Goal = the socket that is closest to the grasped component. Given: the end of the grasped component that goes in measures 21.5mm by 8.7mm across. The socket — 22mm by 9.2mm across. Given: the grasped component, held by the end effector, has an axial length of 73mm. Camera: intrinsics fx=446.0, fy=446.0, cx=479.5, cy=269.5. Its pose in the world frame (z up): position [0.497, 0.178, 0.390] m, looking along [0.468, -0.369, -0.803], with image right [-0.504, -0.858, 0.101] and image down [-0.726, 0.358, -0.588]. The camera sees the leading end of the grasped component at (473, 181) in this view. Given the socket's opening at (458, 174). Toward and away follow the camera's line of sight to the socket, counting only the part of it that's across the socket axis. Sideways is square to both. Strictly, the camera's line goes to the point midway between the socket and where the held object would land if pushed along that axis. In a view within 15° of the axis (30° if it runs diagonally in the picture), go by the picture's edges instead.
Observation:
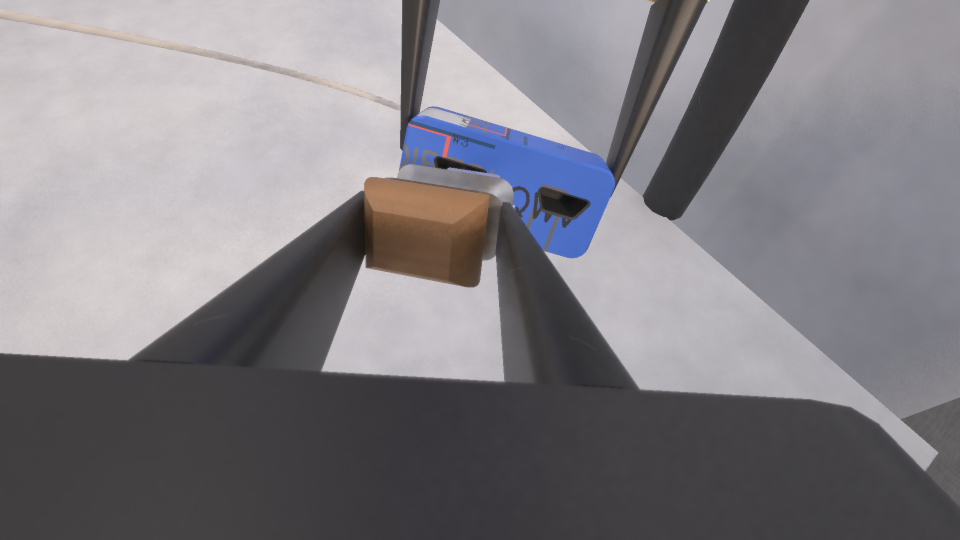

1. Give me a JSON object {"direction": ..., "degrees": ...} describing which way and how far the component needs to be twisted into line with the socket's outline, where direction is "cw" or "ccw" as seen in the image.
{"direction": "cw", "degrees": 9.9}

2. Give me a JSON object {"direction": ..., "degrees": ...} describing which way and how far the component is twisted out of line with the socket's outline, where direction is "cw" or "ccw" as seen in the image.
{"direction": "ccw", "degrees": 9.9}

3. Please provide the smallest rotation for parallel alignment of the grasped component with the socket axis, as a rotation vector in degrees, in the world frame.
[1, -3, 7]

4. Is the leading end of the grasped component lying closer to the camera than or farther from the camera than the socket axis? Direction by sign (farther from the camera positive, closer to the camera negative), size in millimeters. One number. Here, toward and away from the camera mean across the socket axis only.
-4

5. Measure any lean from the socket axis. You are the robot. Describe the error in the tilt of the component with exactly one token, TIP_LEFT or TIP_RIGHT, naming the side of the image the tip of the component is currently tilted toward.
TIP_RIGHT

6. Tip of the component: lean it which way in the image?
Left

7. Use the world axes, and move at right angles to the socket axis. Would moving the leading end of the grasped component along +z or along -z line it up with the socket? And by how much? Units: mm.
-z, 2 mm

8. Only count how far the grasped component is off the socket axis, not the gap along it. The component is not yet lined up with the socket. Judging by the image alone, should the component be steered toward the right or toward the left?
Toward the left

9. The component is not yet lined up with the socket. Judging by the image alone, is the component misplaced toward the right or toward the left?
Toward the right

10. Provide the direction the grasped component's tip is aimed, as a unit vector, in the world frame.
[0.61, -0.66, -0.45]

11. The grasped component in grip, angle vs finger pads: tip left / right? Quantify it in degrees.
Right, 13.4 degrees

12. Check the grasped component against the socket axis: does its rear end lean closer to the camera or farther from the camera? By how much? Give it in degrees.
0.0 degrees
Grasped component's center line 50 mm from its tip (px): (436, 219)
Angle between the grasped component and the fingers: 14.1 degrees
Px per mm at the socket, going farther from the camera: 2.2
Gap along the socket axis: 13 mm
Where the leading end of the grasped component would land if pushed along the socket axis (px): (476, 172)
